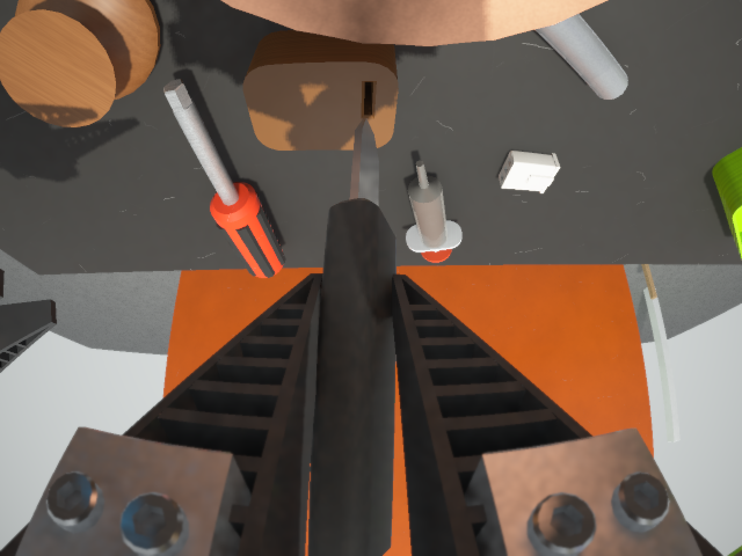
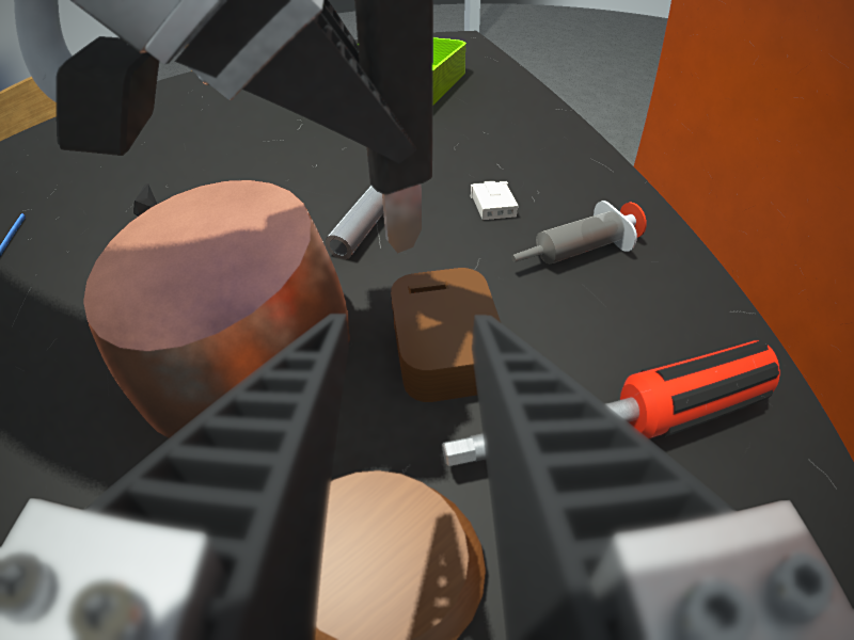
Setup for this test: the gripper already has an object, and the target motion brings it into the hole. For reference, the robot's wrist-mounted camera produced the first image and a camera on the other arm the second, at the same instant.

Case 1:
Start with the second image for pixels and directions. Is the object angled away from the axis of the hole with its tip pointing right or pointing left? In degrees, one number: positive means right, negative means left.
-1

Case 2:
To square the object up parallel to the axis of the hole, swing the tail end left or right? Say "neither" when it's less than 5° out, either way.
neither

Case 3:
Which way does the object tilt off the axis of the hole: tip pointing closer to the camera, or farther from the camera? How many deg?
2° farther

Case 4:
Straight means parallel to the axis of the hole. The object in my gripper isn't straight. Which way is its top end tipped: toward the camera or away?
Toward the camera.

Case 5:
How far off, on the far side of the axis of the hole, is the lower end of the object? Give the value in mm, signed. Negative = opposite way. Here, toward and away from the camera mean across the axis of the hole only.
-1.3

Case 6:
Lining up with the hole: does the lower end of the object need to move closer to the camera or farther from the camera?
farther

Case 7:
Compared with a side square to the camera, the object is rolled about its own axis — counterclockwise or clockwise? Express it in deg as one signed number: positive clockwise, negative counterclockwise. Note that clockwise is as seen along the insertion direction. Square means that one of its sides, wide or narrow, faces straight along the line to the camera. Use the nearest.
-26

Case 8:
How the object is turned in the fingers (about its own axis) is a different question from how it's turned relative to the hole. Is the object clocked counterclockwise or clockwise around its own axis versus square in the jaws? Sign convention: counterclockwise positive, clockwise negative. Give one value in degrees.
20

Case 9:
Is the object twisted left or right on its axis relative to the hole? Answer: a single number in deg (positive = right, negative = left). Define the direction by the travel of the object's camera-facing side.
20

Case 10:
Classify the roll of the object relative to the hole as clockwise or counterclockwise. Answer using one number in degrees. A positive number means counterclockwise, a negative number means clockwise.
20
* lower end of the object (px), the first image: (368,126)
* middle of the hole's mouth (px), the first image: (368,100)
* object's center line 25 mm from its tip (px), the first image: (365,199)
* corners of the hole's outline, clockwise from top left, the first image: (364,83), (373,83), (371,116), (363,116)
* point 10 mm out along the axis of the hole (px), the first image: (368,120)
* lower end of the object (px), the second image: (404,249)
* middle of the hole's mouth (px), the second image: (428,287)
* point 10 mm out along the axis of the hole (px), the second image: (428,269)
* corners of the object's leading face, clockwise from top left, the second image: (396,251), (411,245), (413,247), (397,253)
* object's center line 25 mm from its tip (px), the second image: (402,196)
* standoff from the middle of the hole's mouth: 22.4 mm
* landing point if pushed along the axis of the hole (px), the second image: (407,290)
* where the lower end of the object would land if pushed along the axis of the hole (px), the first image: (368,79)

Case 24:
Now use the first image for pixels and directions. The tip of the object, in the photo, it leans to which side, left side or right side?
right

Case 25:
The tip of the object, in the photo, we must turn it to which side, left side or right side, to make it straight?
left
